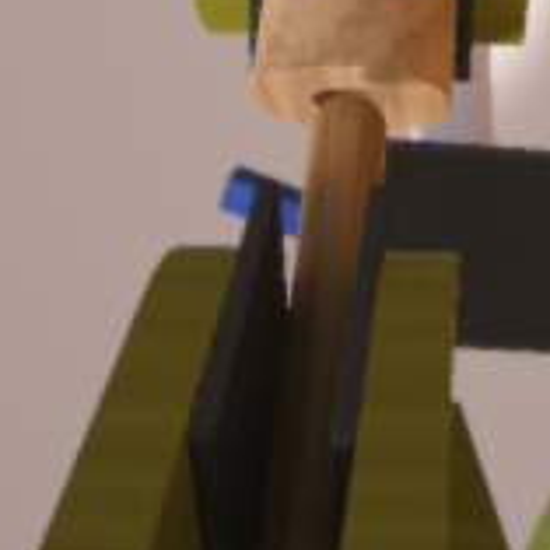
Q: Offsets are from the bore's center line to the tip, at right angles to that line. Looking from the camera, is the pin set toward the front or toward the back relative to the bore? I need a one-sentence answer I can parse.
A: It is set toward the front.

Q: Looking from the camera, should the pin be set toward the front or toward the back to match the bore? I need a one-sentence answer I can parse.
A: It should be set toward the back.

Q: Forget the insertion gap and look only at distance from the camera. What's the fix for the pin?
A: Move it away from the camera.
